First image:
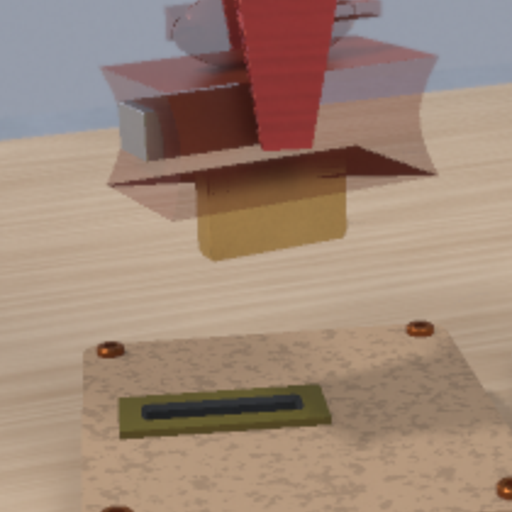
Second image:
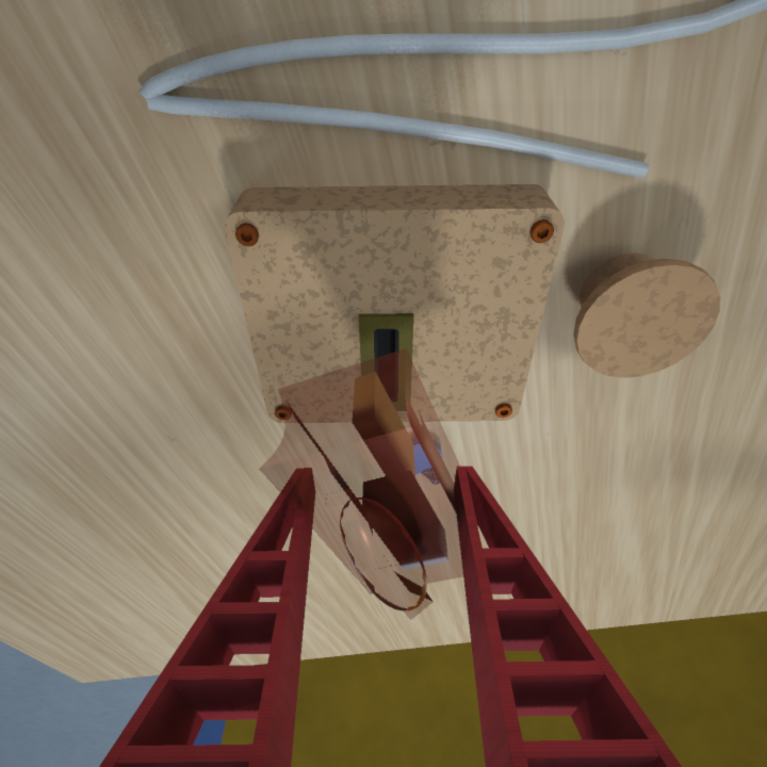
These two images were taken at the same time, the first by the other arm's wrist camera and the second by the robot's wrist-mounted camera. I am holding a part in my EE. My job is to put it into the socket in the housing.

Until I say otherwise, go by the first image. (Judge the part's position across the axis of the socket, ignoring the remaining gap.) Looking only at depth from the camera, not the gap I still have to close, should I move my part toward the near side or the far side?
Toward the near side.
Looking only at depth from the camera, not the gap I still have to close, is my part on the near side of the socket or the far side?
It's on the far side.
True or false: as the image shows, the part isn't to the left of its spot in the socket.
True
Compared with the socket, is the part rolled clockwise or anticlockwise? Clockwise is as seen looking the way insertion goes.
anticlockwise
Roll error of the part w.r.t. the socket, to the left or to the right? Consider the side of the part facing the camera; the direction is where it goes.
right
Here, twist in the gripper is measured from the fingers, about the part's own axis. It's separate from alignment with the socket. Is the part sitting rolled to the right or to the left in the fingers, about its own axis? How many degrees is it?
21 degrees right
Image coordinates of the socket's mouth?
(222, 407)
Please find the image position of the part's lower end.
(273, 246)
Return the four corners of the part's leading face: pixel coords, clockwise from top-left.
(202, 254), (330, 231), (344, 237), (214, 261)
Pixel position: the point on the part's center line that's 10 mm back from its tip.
(271, 190)
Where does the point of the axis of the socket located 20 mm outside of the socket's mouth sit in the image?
(217, 300)
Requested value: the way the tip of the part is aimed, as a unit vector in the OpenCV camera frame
[0.05, 0.96, 0.29]
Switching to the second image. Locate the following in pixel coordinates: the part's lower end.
(386, 411)
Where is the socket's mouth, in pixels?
(386, 367)
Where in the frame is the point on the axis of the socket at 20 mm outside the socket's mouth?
(387, 414)
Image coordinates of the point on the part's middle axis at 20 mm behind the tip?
(386, 477)
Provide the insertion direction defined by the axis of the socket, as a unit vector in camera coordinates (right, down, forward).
[-0.01, -0.66, 0.75]
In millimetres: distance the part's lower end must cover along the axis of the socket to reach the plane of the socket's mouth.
29 mm
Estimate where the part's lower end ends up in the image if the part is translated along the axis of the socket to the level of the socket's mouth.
(384, 340)
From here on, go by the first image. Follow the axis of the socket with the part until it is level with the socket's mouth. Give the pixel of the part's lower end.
(279, 402)
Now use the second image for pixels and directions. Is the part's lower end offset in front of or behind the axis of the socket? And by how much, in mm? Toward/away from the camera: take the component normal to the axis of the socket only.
10 mm in front
